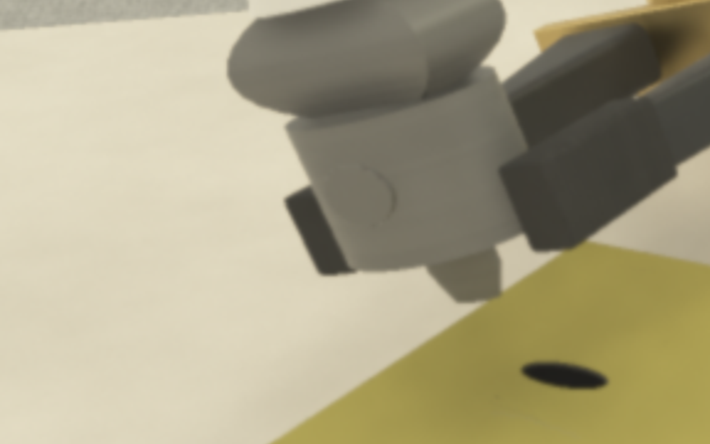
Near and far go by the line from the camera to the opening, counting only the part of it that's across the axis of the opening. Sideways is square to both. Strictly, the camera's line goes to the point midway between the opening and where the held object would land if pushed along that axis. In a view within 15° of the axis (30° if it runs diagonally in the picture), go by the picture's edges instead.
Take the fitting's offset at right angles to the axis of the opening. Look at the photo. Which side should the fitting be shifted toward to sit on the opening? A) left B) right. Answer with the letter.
B
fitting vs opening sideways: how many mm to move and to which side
11.4 mm, right
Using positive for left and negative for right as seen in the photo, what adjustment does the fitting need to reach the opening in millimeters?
-11.4 mm
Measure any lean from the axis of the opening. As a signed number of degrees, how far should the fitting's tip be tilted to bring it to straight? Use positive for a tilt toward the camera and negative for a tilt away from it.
-10°
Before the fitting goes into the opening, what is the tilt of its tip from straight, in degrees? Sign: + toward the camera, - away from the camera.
+10°
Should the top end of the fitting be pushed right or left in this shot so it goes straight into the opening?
Right.
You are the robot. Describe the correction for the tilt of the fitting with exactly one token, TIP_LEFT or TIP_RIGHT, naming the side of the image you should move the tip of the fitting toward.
TIP_LEFT
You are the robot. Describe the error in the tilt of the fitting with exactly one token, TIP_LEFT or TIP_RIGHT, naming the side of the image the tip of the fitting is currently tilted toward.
TIP_RIGHT
